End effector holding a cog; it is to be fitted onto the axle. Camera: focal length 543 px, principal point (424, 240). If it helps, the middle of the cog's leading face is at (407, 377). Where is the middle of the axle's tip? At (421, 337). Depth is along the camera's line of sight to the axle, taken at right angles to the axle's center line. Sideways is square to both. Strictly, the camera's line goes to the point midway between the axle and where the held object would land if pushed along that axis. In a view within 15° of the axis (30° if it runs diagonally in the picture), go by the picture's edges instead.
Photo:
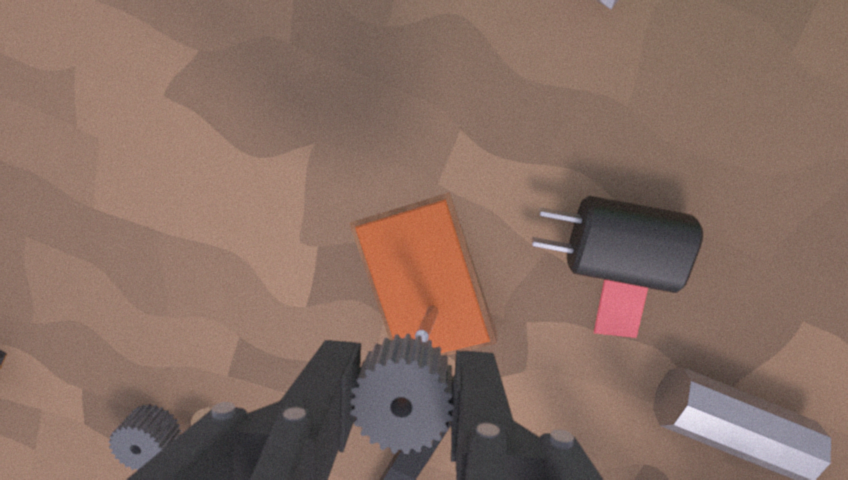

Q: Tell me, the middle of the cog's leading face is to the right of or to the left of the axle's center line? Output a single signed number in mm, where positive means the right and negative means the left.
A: 0.8
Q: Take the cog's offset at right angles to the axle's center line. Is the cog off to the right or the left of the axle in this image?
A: The right
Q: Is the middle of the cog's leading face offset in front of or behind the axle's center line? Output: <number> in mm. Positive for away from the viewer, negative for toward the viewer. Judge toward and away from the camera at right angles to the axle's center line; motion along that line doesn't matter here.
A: -4.3
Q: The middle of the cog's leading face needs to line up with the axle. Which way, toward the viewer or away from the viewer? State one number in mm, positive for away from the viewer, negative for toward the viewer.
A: 4.3
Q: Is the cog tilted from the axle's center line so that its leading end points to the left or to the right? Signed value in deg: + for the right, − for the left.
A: -6
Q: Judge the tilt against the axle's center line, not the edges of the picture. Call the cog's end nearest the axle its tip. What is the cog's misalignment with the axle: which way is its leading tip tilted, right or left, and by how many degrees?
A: Left, 6 degrees
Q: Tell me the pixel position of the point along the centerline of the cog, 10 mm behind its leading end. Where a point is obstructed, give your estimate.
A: (403, 393)
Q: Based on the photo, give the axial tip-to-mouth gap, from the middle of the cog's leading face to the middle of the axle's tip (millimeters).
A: 40.3
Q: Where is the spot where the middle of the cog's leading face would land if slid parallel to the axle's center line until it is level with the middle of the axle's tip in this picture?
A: (427, 328)
